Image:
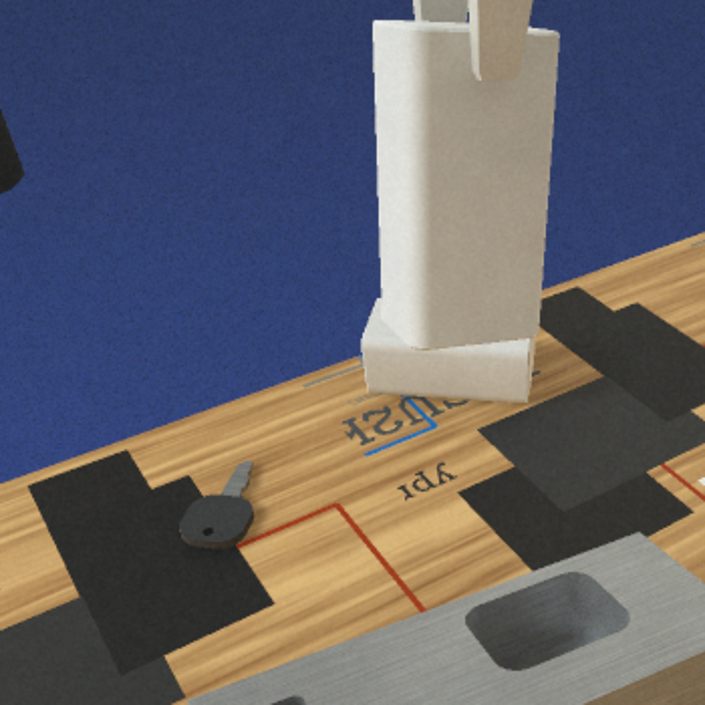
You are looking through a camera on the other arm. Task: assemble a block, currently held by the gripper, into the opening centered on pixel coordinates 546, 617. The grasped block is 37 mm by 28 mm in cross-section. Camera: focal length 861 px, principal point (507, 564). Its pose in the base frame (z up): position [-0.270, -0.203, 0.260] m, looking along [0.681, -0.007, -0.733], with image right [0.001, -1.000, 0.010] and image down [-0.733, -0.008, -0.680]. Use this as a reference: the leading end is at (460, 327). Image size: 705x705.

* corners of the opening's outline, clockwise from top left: (456, 613), (580, 566), (640, 622), (506, 677)
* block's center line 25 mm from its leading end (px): (461, 230)
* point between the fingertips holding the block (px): (467, 72)
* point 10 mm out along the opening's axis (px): (543, 589)
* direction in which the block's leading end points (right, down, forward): [-0.05, 0.83, 0.56]
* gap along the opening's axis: 74.8 mm
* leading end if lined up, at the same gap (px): (522, 368)
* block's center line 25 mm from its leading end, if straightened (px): (447, 230)
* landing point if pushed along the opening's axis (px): (491, 557)

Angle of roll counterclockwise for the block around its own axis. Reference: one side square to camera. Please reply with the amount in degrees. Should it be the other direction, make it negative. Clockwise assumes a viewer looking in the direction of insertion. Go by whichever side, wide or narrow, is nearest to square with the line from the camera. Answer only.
23

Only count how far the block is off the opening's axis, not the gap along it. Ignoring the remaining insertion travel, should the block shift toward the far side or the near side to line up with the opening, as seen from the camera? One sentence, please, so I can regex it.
It should shift toward the near side.

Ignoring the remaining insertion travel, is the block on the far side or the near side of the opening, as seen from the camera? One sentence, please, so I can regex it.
It is on the far side.

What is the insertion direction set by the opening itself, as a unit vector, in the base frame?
[-0.22, -0.11, -0.97]

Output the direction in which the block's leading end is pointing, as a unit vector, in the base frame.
[-0.23, 0.04, -0.97]

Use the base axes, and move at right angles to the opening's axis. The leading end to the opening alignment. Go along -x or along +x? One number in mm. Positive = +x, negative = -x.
-31.9

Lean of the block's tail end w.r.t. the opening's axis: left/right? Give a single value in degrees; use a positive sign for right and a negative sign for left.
9
